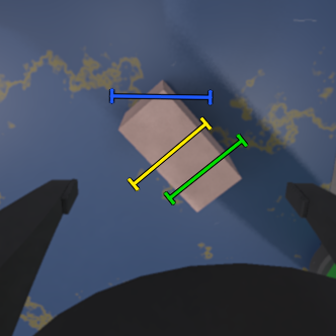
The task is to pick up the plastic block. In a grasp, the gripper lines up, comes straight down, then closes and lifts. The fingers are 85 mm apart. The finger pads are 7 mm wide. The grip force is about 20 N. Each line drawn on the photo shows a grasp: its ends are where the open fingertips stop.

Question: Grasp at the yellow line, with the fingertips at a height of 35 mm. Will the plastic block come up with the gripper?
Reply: Yes
